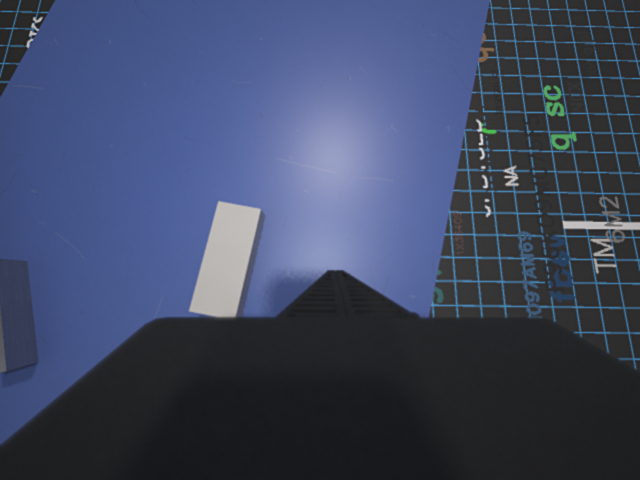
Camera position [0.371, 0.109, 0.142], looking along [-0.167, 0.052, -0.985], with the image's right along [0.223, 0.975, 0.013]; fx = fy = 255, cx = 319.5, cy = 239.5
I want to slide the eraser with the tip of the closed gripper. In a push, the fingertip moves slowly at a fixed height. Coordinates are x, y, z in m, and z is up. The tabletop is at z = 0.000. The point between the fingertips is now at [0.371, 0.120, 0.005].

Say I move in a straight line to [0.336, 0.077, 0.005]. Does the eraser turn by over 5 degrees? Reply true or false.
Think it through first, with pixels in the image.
The push goes from [335, 279] to [244, 235].
In the image, it goes mostly left.
The center of mass is at [230, 259].
The push's line passes above the center of mass.
Pushing left, above the center of mass, turns it counterclockwise.
Answer: true

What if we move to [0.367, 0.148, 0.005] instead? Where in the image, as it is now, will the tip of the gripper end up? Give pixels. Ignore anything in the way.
[384, 260]

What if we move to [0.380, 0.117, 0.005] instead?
[334, 297]
